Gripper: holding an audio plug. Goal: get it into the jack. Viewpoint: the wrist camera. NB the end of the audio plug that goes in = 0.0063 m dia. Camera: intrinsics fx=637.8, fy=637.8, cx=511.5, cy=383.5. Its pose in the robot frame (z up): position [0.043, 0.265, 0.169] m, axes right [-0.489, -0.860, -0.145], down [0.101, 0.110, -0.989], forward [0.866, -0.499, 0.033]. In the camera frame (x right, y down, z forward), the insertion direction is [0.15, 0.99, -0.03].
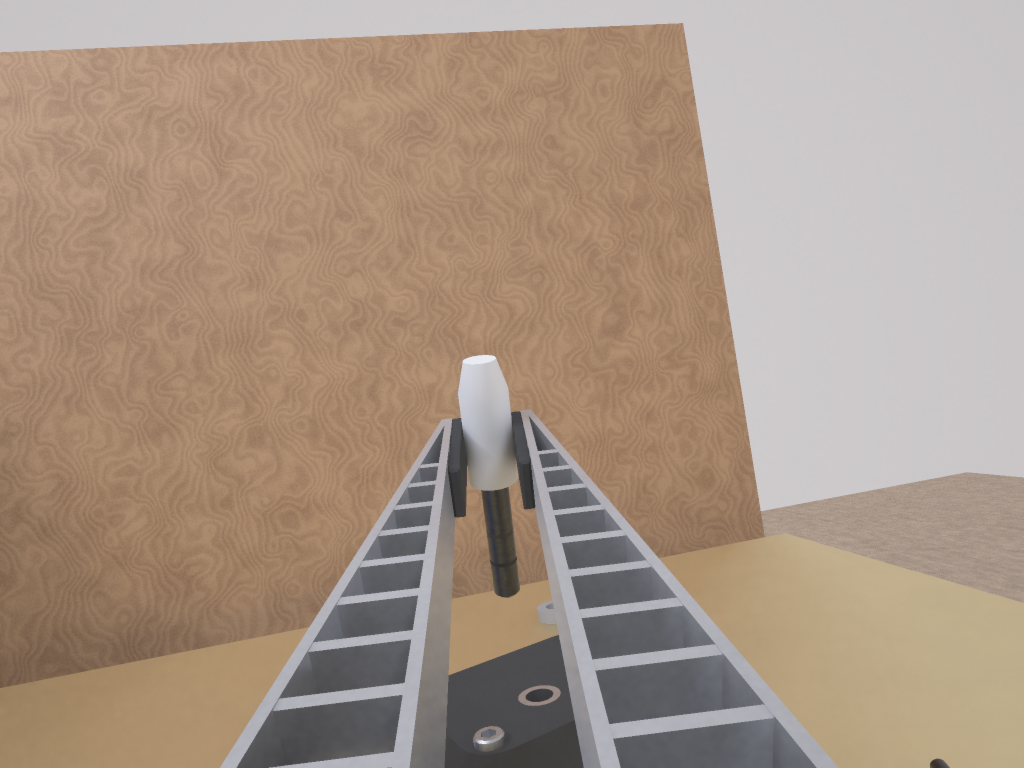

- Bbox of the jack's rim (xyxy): [525, 688, 553, 702]
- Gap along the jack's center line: 25.8 mm
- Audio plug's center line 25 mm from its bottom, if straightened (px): [492, 489]
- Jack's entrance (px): [539, 695]
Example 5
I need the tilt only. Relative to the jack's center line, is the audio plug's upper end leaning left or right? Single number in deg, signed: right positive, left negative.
+1
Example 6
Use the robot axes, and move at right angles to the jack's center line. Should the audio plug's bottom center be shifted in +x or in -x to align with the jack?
-x
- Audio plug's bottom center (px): [507, 592]
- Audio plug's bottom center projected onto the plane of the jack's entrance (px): [523, 699]
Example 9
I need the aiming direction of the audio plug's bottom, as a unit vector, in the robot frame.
[0.30, -0.13, -0.95]
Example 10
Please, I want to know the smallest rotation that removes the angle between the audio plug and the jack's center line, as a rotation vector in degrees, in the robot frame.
[7, 18, 0]
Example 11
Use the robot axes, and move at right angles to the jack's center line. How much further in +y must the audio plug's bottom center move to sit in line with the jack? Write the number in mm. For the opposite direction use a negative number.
-4.0
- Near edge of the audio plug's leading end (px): [508, 597]
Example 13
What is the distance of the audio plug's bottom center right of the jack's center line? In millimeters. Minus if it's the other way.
-4.1
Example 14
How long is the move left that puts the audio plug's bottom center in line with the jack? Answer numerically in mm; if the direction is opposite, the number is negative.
-4.1
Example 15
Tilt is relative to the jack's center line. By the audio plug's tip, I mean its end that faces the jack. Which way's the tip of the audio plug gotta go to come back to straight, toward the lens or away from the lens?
Toward
